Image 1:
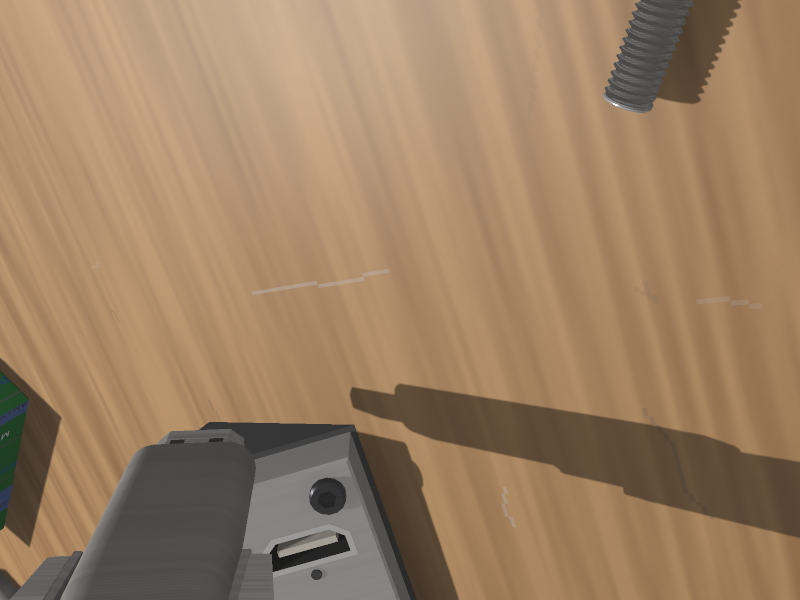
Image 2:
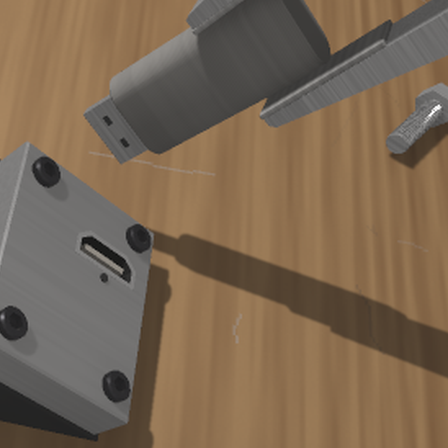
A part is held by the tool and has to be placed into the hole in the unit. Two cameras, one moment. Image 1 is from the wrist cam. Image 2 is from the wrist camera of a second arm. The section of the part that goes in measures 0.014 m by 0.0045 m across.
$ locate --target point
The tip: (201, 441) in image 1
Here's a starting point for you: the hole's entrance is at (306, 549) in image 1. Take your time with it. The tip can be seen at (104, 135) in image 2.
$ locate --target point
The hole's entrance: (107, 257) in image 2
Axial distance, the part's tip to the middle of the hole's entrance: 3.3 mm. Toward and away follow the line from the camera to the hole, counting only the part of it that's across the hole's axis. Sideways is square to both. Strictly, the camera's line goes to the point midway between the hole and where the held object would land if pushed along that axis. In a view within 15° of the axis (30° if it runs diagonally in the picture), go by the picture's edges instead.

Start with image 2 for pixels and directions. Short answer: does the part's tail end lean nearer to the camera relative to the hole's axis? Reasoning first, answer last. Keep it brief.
If it were straight, the part would be seen about 55° from end-on
It's seen about 57° from end-on
Its tail end leans 57 - 55 = 2° further from the camera, so its tip points nearer to the camera
So: no
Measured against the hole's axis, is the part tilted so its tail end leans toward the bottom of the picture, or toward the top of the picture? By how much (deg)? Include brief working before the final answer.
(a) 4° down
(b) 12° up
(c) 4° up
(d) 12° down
Tip at (104, 135)
30 mm back along its center line: (219, 68)
If it were straight, that would be at (212, 60)
The difference has a component of 10.0 px toward the bottom of the picture
At about 5.18 px/mm, that's 10.0 / 5.18 = 1.9 mm
Its tail end leans asin(1.9 / 30) = 4° that way, so its tip points toward the top of the picture
So: a
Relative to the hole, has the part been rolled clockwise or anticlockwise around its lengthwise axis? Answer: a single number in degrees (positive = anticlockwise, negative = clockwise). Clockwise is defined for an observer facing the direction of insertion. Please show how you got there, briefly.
Across its tip, its midline runs from (85, 109) to (123, 159)
Matched to the hole, that would run from (83, 115) to (125, 153)
So it's rolled about 17° clockwise
So: -17
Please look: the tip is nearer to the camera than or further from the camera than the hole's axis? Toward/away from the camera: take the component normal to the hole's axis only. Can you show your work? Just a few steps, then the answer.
Image 2: tip at (104, 135), hole at (107, 257)
Image 1: tip at (201, 441), hole at (306, 549)
Let g be the gap along the axis, d the offset away from image 2's camera, and s the offset downward in image 2
s ≈ -22.6 mm
In image 2 it looks 12.1 mm out along the axis: 0.78 g + 0.62 d + 0.05 s = 12.1
In image 1 it looks -14.6 mm out along the axis: 0.57 g - 0.81 d + 0.12 s = -14.6
Solving: g = 3.4 mm, d = 17.1 mm
So: further
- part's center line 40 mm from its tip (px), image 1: (150, 595)
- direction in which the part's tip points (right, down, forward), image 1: [-0.09, -0.27, 0.96]
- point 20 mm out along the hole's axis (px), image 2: (178, 218)
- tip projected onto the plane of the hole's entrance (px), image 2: (94, 142)
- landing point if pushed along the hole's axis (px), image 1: (205, 432)
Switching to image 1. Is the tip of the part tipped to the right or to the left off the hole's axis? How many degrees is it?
left, 4°
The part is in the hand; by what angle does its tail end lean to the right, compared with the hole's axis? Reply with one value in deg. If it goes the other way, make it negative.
4
